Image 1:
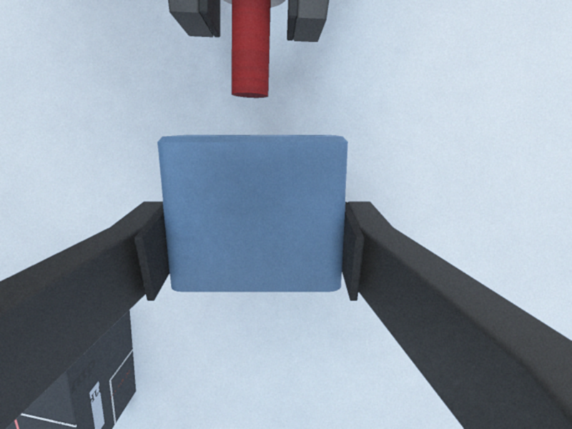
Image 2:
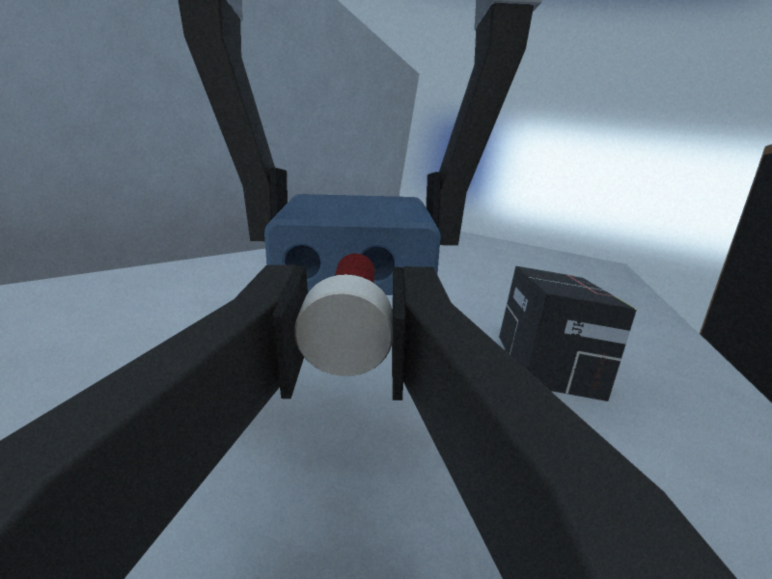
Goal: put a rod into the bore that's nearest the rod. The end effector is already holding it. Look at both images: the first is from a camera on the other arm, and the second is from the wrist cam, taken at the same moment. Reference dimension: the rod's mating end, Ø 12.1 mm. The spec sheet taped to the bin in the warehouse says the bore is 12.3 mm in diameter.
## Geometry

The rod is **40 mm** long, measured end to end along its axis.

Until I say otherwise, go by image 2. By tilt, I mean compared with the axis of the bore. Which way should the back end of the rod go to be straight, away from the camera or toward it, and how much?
Toward the camera, 3 degrees.
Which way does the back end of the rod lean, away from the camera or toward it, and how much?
Away from the camera, 3 degrees.
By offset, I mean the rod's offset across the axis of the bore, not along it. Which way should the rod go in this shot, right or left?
It should go right.
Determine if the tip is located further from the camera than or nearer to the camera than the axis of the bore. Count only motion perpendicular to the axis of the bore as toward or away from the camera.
nearer
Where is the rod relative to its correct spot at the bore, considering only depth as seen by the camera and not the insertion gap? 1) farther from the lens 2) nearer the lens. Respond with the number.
2
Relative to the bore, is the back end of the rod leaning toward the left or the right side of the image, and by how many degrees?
Toward the left side, 2 degrees
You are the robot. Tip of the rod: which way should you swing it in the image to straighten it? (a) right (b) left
b
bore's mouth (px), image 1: [231, 135]
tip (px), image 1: [250, 95]
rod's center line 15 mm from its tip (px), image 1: [250, 45]
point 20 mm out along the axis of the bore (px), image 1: [228, 72]
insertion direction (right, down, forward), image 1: [0.00, 0.97, 0.25]
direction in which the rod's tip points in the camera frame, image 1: [-0.04, 0.98, 0.20]
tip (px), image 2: [355, 271]
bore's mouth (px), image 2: [377, 264]
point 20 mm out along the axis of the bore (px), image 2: [377, 285]
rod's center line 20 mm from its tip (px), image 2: [350, 299]
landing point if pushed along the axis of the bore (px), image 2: [356, 259]
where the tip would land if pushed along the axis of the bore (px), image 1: [251, 135]
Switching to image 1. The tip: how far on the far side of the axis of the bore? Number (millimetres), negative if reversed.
-2.8
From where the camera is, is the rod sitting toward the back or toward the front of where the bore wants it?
front
